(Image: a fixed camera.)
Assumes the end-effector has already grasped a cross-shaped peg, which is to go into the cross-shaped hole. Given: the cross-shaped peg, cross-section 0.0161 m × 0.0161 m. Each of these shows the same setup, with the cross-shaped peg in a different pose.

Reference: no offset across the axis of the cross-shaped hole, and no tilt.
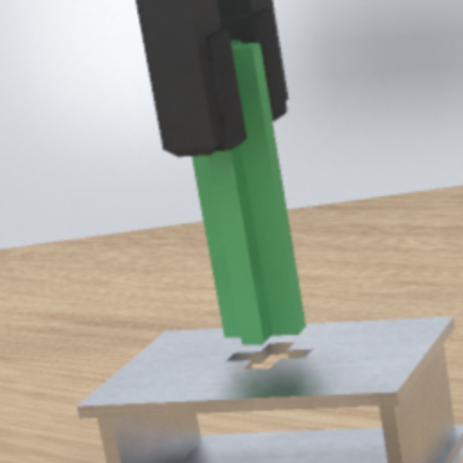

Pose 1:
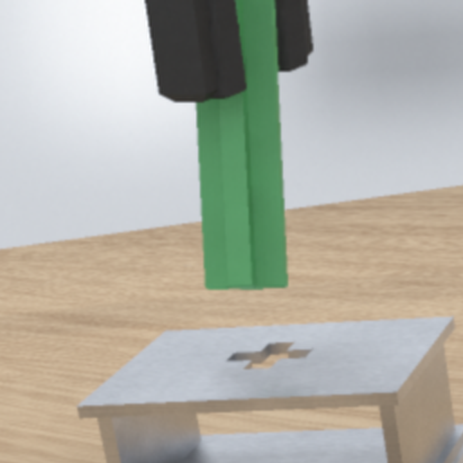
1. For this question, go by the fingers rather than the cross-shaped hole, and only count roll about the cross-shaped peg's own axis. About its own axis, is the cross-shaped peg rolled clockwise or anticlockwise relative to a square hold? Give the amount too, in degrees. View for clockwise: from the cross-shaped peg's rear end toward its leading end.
Anticlockwise, 19.6°
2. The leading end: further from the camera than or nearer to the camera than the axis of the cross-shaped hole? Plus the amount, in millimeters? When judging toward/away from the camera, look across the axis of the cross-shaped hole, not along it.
Further, 1.0 mm
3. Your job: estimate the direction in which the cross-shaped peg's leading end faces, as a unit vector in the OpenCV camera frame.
[0.03, 1.00, 0.09]

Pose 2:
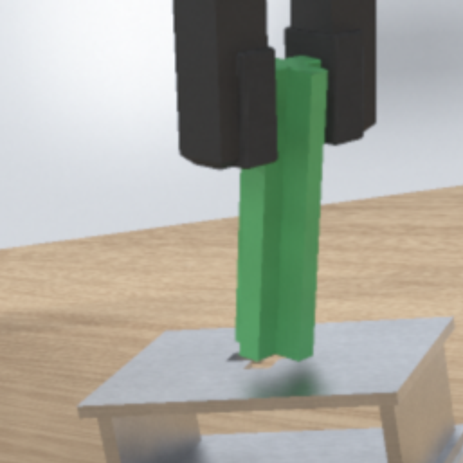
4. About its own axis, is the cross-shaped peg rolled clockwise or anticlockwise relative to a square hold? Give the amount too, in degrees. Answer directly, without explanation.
Anticlockwise, 2.1°
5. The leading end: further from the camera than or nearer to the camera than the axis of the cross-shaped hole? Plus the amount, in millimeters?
Nearer, 8.1 mm
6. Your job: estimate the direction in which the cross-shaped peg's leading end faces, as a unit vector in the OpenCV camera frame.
[-0.11, 0.90, 0.42]

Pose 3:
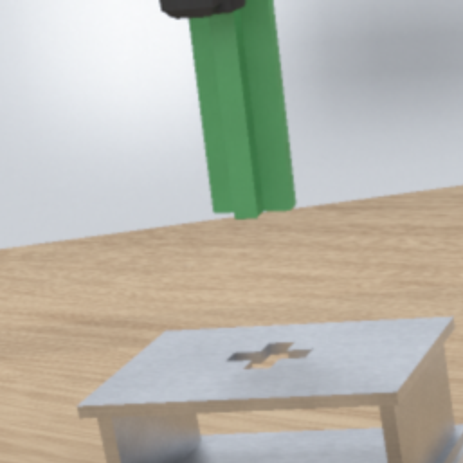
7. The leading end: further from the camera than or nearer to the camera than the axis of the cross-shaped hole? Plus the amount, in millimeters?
Further, 5.6 mm
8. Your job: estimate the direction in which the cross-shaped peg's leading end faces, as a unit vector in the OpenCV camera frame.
[0.04, 0.92, 0.40]

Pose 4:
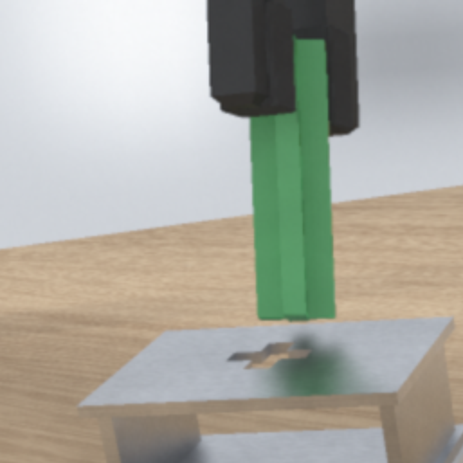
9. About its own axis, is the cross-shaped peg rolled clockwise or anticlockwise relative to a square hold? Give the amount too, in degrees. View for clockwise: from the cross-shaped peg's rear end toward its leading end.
Anticlockwise, 25.3°
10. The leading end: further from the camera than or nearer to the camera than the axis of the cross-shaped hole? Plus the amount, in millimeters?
Further, 9.6 mm
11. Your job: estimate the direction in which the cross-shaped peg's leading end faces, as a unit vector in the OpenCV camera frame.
[0.03, 1.00, 0.04]

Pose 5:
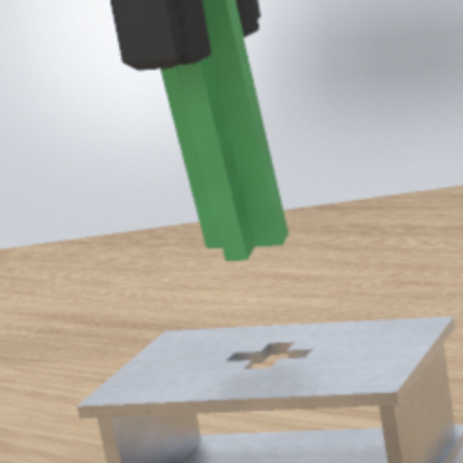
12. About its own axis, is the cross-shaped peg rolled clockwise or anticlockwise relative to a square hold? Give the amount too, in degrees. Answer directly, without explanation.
Anticlockwise, 0.1°
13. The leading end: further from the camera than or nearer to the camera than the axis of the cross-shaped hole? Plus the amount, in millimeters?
Further, 0.1 mm
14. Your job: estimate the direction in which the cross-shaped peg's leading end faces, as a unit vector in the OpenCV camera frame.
[0.11, 0.81, 0.58]

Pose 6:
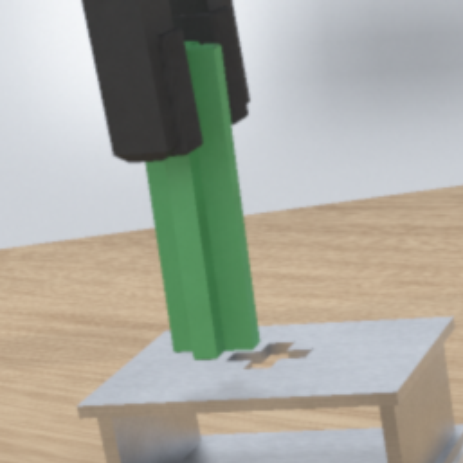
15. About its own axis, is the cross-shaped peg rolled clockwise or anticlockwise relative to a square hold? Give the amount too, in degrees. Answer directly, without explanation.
Anticlockwise, 3.8°
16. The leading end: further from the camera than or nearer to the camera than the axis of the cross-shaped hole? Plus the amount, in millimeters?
Nearer, 17.0 mm
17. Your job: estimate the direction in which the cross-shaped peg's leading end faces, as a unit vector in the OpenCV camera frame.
[0.06, 0.93, 0.37]

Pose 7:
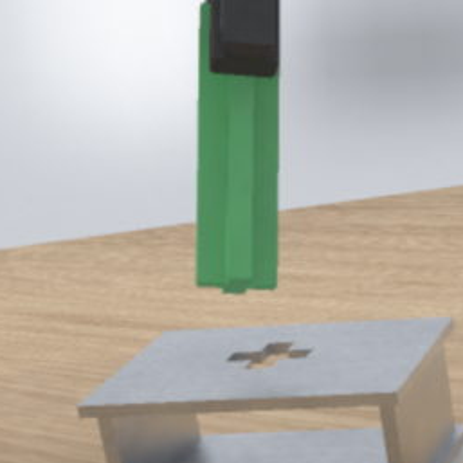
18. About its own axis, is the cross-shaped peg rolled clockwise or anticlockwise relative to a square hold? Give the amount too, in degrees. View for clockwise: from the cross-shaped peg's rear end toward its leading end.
Clockwise, 0.3°
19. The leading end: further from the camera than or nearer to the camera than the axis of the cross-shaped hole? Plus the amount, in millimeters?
Further, 1.4 mm
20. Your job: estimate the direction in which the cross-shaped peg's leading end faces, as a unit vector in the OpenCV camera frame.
[0.00, 1.00, -0.07]
